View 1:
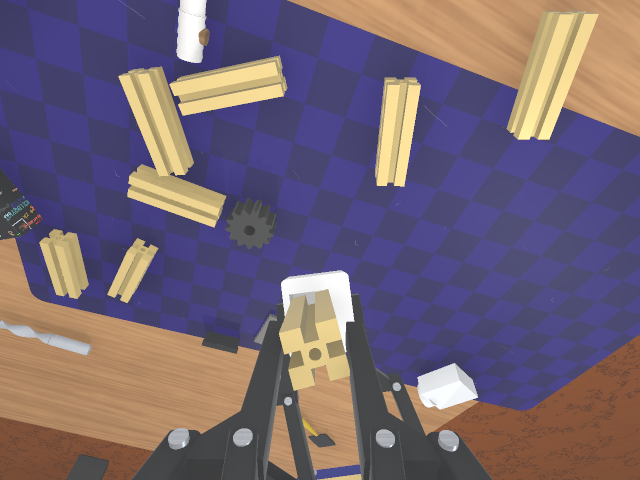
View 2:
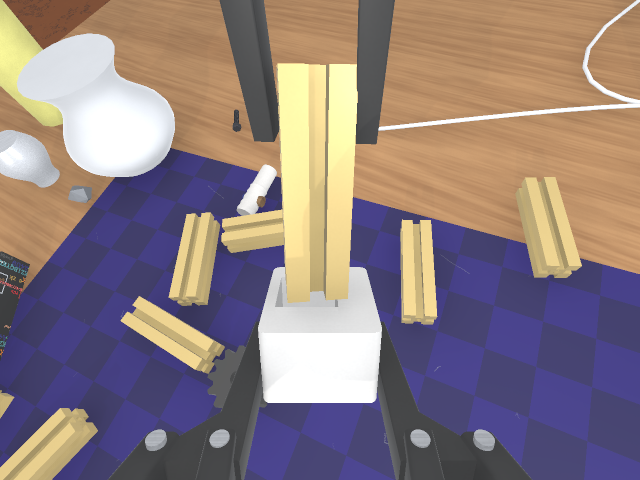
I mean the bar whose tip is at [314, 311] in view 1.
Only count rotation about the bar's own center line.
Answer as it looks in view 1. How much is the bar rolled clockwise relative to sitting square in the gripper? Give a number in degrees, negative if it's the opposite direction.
-15.3
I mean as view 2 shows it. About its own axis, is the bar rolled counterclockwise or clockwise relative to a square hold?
counterclockwise
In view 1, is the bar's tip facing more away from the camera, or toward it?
away
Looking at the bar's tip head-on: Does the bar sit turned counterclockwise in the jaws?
no
